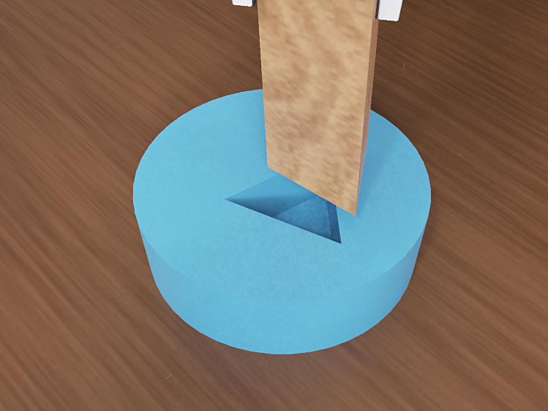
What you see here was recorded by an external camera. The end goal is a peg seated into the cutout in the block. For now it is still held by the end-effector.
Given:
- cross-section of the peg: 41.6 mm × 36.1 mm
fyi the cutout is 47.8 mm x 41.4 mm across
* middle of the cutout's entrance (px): (298, 196)
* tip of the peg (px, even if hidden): (329, 175)
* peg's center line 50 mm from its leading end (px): (334, 56)
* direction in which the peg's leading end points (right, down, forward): [0.00, 0.62, 0.78]
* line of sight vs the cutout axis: 44°
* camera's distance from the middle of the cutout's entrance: 23.6 cm
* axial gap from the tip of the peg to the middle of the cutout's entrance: 3 mm
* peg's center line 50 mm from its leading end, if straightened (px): (339, 60)
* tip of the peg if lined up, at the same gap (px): (298, 191)
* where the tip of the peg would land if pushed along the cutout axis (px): (329, 181)
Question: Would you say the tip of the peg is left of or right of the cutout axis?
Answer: right
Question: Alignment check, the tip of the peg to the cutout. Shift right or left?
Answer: left
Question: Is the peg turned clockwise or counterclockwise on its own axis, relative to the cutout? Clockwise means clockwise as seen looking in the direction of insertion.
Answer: clockwise
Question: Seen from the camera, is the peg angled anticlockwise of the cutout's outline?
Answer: No
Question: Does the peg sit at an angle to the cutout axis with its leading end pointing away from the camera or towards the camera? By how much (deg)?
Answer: towards, 2°
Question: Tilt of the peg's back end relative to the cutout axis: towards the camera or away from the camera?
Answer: away
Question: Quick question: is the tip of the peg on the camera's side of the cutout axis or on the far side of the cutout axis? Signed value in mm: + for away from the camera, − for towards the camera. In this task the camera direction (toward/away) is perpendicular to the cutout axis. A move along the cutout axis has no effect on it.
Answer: +9
